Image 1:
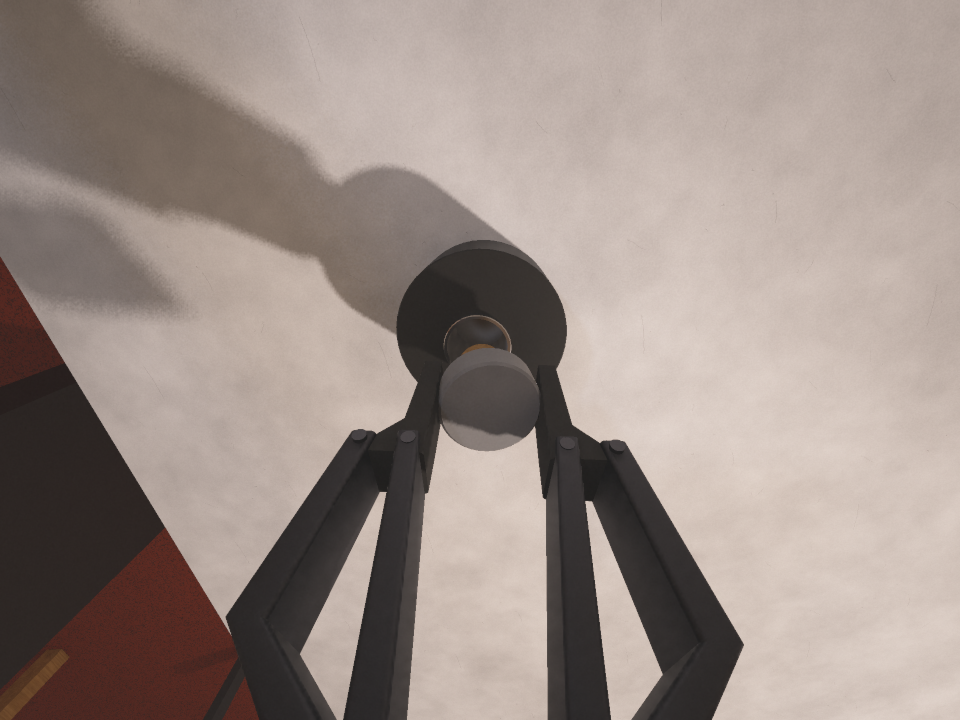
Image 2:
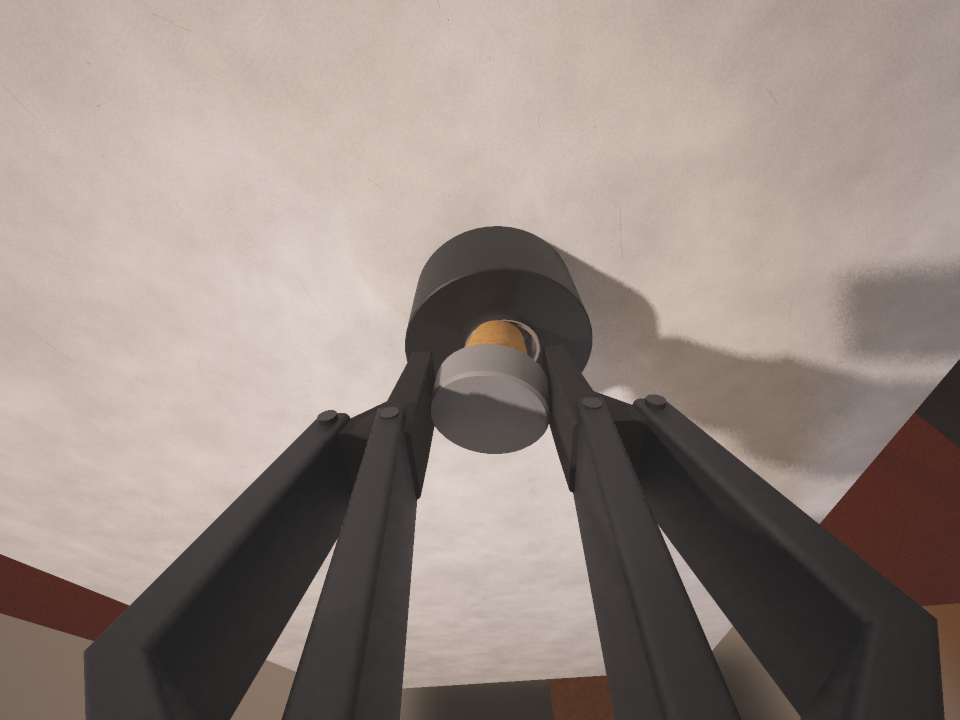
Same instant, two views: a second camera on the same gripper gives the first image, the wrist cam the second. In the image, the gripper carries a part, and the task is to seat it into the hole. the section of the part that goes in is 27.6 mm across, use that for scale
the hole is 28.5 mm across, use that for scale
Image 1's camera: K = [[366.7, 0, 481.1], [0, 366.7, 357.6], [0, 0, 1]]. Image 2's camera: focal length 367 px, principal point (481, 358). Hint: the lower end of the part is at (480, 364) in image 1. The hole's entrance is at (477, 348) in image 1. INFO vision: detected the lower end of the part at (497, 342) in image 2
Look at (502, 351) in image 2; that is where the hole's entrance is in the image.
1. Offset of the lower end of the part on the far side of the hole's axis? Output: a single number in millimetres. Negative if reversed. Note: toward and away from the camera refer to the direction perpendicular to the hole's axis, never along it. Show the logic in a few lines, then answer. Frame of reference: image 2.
Image 2: leading end at (497, 342), hole at (502, 351)
Image 1: leading end at (480, 364), hole at (477, 348)
Let g be the gap along the axis, d the offset away from image 2's camera, and s the offset to the right in image 2
s ≈ -1.6 mm
In image 2 it looks -4.0 mm out along the axis: 0.63 g + 0.77 d + 0.01 s = -4.0
In image 1 it looks 7.4 mm out along the axis: 0.37 g - 0.92 d + 0.14 s = 7.4
Solving: g = 2.6 mm, d = -7.3 mm
Answer: -7.3
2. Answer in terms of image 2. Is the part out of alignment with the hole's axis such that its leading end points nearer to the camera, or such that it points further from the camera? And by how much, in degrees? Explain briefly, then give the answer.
If it were straight, the part would be seen about 38° from end-on
It's seen about 37° from end-on
Its back end leans 38 - 37 = 1° nearer to the camera, so its leading end points further from the camera
Answer: Further, 1°
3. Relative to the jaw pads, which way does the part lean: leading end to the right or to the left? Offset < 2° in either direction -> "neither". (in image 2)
Right
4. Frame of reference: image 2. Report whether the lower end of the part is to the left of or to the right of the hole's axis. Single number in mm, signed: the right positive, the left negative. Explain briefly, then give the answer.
Leading end at (497, 342), hole at (502, 351)
Gap along the axis ≈ 2.5 mm
Pushed straight in, it lands at (497, 338)
Its miss has a component of 3.8 px to the left
Scale that way ≈ 2.44 px/mm
Offset = 3.8 / 2.44 = 1.6 mm
Answer: -1.6
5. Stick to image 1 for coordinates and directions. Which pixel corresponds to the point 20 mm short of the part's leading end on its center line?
(485, 384)
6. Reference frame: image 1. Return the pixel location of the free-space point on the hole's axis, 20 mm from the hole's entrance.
(475, 365)
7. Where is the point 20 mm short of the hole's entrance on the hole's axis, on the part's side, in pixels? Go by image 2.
(505, 385)
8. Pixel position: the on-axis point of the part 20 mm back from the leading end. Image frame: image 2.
(493, 375)
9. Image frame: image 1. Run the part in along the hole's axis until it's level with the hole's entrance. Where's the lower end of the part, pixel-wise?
(481, 362)
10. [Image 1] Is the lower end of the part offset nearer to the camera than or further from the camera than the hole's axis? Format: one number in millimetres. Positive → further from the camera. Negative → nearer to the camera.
7.0
